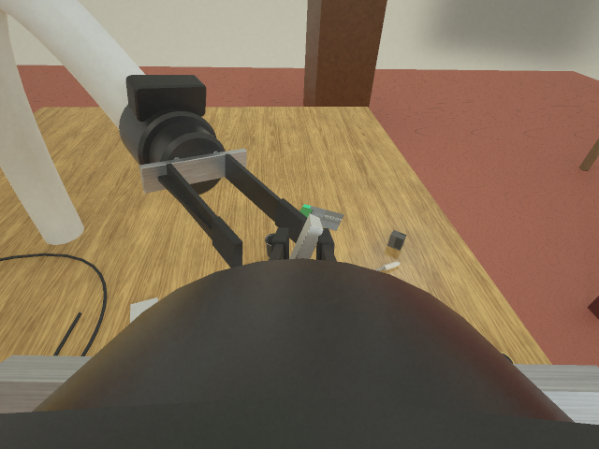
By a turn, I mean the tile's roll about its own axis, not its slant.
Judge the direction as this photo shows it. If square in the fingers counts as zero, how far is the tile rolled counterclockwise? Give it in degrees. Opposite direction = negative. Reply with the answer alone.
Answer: -23
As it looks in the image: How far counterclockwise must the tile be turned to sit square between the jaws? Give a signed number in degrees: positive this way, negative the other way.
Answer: +23
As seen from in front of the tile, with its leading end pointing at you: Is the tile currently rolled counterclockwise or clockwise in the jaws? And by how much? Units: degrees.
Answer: counterclockwise, 23°
